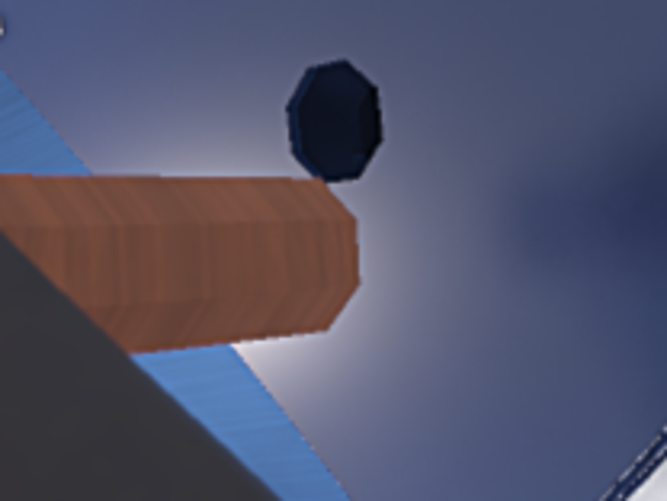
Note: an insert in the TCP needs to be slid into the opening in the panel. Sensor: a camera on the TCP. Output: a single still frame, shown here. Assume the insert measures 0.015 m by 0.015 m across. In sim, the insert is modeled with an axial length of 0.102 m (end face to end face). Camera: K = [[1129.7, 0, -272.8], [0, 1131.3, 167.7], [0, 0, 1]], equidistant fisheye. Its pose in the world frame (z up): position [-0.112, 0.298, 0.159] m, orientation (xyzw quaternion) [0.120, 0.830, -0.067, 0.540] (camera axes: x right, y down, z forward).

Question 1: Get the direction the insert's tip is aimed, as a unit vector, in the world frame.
[-0.04, 0.04, -1.00]

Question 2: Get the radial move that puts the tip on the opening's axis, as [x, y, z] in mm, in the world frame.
[12.1, -18.0, 0.0]

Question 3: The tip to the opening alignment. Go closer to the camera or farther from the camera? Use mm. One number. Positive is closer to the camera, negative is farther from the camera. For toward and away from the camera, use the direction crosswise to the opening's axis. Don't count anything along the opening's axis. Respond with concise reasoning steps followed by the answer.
Tip at [306, 256], opening at [333, 122]
Gap along the axis ≈ 28.3 mm
Pushed straight in, it lands at [442, 238]
Its miss has a component of 104.3 px closer to the camera
Scale that way ≈ 6.56 px/mm
Offset = 104.3 / 6.56 = 15.9 mm
=> -15.9

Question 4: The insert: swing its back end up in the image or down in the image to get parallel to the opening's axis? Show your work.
Tip at [306, 256]
30 mm back along its center line: [80, 267]
If it were straight, that would be at [92, 280]
The difference has a component of 12.0 px up in the image
At about 11.97 px/mm, that's 12.0 / 11.97 = 1.0 mm
Its back end leans asin(1.0 / 30) = 2° that way, so its tip points down in the image
=> Down

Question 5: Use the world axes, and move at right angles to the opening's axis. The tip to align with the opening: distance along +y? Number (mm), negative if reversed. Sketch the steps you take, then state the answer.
Move down in the image ≈ -14.7 mm, along [0.23, 0.97, 0.00]
Move farther from the camera ≈ 15.9 mm, along [0.97, -0.23, 0.00]
y: -14.7 × 0.97 + 15.9 × -0.23 = -17.9 mm
=> -17.9

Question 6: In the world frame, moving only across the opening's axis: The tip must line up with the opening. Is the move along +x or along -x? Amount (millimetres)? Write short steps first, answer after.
Move down in the image ≈ -14.7 mm, along [0.23, 0.97, 0.00]
Move farther from the camera ≈ 15.9 mm, along [0.97, -0.23, 0.00]
x: -14.7 × 0.23 + 15.9 × 0.97 = 12.0 mm
=> +x, 12.0 mm

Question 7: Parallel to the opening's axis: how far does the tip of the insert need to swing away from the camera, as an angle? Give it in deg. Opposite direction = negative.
3

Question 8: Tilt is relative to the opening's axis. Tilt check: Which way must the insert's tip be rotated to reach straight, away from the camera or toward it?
The tip must be rotated 3° away from the camera.

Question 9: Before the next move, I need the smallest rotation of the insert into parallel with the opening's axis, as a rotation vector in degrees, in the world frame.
[-3, -2, 0]
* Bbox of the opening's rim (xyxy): [286, 59, 383, 184]
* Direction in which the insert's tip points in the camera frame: [0.93, 0.01, 0.36]
